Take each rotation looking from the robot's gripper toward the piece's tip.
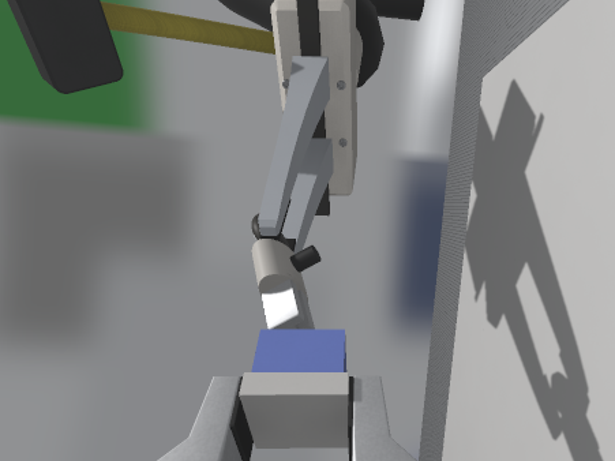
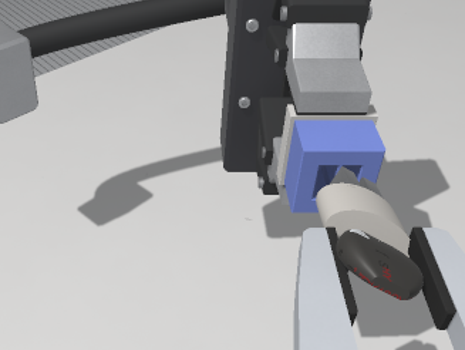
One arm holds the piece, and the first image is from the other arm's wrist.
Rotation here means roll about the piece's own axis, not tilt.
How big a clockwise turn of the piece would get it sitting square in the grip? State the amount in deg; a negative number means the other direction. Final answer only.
-26
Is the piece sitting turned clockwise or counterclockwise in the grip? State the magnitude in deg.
Clockwise, 26°
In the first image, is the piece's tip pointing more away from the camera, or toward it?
Toward
